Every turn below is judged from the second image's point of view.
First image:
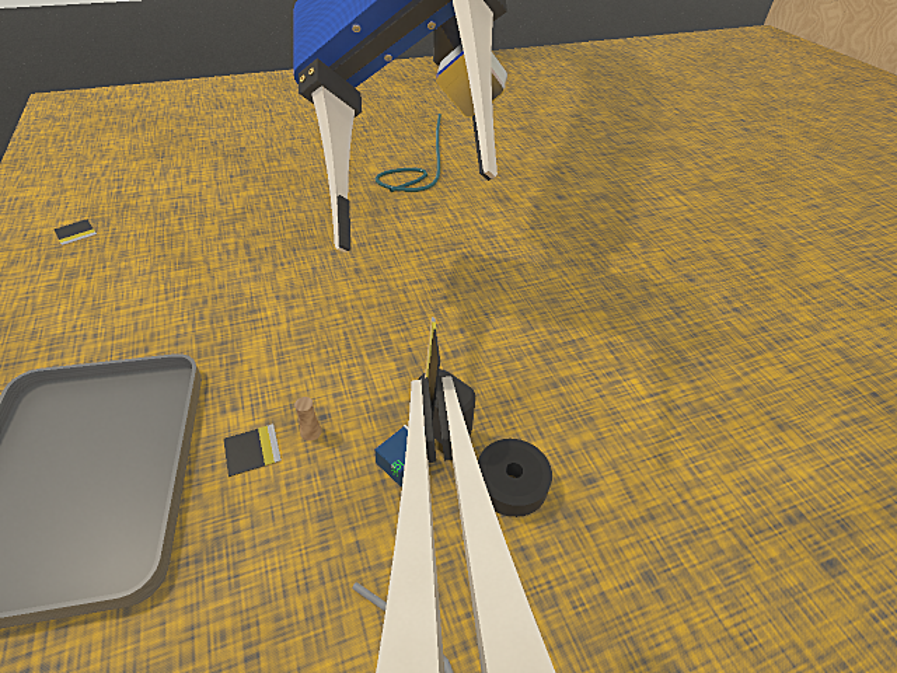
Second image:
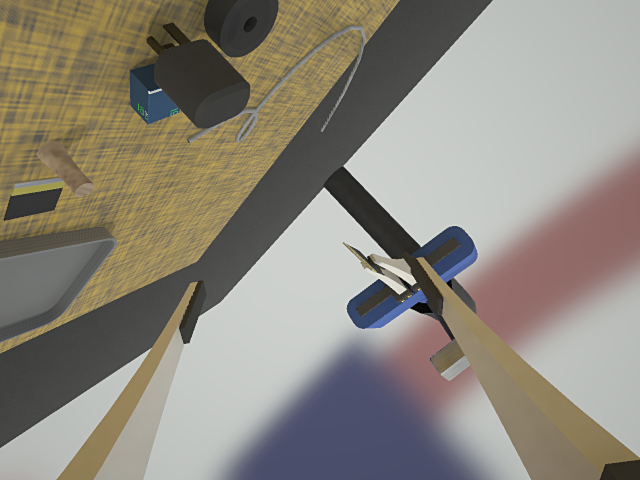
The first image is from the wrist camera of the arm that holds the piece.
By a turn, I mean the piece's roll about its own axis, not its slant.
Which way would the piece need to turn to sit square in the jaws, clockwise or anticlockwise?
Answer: clockwise
